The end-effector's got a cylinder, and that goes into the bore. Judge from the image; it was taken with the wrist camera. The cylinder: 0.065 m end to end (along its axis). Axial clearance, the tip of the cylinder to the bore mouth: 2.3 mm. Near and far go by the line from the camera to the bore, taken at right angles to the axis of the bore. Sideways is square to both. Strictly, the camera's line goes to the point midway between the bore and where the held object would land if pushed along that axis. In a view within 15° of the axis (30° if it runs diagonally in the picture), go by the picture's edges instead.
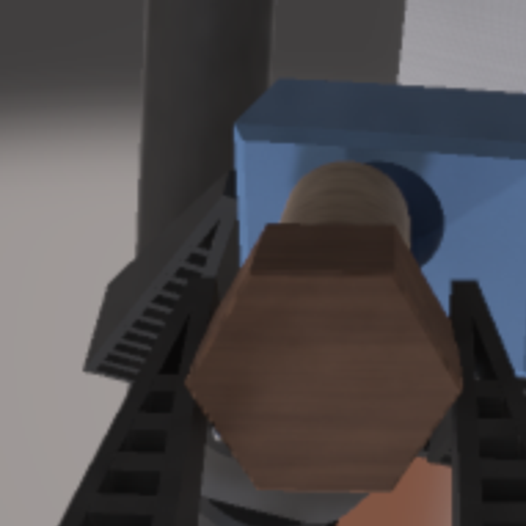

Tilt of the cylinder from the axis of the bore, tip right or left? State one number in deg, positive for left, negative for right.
+6

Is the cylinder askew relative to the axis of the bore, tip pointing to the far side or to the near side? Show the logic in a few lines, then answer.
If it were straight, the cylinder would be seen about 26° from end-on
It's seen about 16° from end-on
Its tail end leans 26 - 16 = 10° to the near side, so its tip points to the far side
Answer: Far side
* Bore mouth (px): (382, 220)
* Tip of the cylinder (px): (346, 221)
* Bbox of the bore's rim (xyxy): [321, 161, 444, 277]
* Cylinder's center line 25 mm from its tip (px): (339, 271)
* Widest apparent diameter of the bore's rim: 125 px
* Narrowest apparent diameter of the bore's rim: 112 px
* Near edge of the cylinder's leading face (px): (373, 167)
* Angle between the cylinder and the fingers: 29 degrees
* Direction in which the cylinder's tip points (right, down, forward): [0.05, -0.38, 0.92]
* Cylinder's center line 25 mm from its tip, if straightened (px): (307, 289)
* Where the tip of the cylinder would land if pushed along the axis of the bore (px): (349, 216)
